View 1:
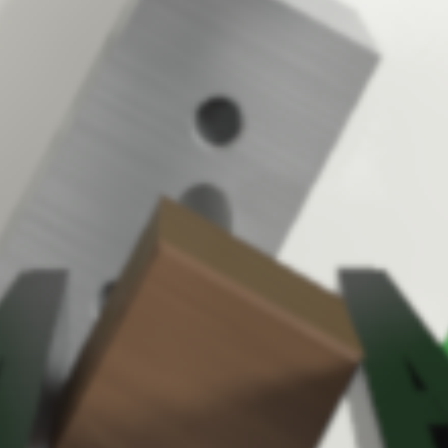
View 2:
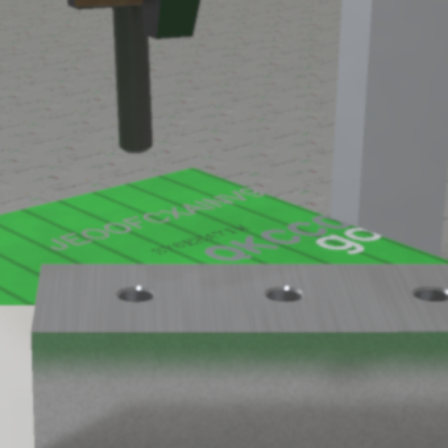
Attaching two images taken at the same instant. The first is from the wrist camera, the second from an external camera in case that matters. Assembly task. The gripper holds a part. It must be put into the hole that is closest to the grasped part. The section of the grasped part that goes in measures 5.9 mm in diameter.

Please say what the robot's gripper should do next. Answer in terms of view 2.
Swing the part's rear end 2° right, pivoting on its leading end. Shift the part 2 mm farther from the camera. Then guide it straight in.
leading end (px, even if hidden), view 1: (203, 209)
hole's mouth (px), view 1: (218, 122)
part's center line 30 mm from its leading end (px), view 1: (204, 364)
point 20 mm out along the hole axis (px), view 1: (221, 188)
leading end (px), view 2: (136, 149)
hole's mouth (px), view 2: (136, 294)
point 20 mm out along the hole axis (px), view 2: (136, 188)
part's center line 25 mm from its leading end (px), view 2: (129, 4)
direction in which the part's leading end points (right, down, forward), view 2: [0.04, 0.91, 0.41]
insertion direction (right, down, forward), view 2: [0.00, 0.92, 0.39]
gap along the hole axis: 28 mm
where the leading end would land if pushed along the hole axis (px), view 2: (136, 299)
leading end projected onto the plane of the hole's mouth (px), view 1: (202, 114)
